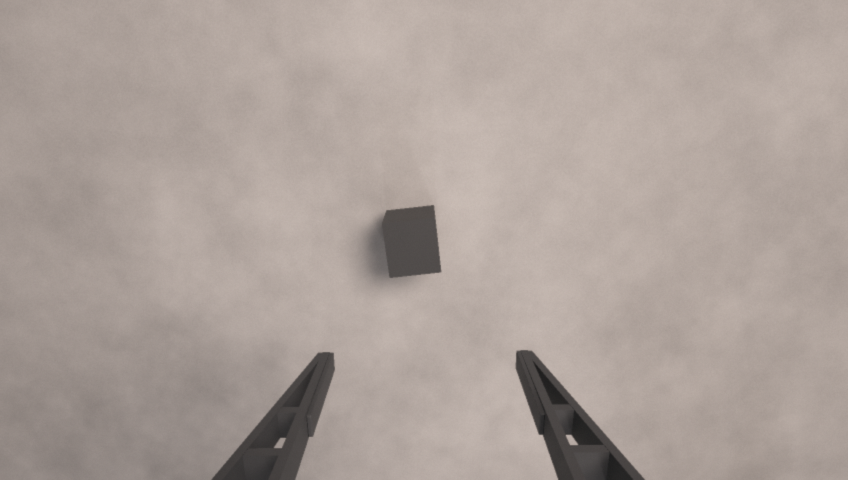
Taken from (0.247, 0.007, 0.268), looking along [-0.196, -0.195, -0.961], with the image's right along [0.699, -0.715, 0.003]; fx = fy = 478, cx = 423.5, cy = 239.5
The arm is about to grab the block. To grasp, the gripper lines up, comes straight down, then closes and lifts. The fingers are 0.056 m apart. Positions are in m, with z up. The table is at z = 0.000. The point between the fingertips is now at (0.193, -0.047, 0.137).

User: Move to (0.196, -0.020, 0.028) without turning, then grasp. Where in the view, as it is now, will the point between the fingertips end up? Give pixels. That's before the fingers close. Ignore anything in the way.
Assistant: (391, 215)

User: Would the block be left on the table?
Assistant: Yes

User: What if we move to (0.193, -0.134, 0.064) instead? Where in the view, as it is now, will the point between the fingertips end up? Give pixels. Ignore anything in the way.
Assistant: (551, 394)

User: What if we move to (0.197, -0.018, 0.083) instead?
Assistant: (379, 240)
